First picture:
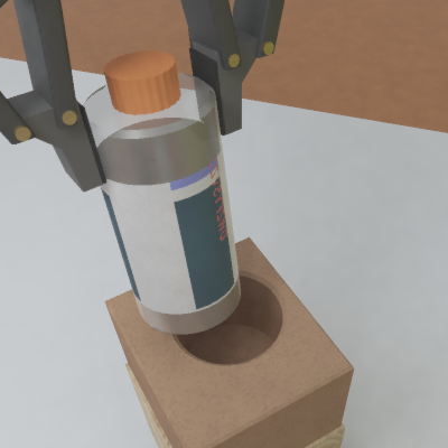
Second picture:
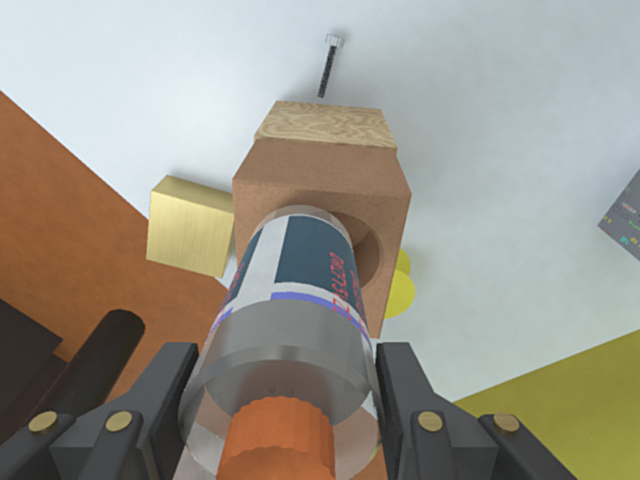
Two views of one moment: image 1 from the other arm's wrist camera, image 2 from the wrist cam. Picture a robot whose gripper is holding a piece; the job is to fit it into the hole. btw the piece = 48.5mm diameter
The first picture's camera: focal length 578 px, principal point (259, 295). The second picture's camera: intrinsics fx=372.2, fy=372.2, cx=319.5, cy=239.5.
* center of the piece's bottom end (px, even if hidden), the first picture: (190, 298)
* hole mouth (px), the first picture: (228, 314)
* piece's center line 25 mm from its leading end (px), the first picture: (181, 258)
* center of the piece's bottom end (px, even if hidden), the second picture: (301, 252)
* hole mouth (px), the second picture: (328, 260)
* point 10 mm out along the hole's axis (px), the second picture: (328, 272)
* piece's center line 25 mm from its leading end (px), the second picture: (298, 277)
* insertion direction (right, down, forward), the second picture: [0.04, -0.53, 0.85]
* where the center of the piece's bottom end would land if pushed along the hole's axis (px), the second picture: (302, 240)
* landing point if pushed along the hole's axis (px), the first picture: (192, 311)

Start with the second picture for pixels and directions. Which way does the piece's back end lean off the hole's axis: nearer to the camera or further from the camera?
nearer

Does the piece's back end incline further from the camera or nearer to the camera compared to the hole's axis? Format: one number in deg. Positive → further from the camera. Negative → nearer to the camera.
-9

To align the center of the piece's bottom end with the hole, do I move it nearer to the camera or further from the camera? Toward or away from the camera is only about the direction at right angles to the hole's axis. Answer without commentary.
further

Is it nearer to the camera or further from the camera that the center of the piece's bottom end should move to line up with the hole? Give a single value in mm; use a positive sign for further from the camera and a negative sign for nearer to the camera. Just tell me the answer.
10.7

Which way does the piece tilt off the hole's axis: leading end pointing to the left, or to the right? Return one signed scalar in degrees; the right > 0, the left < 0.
-1
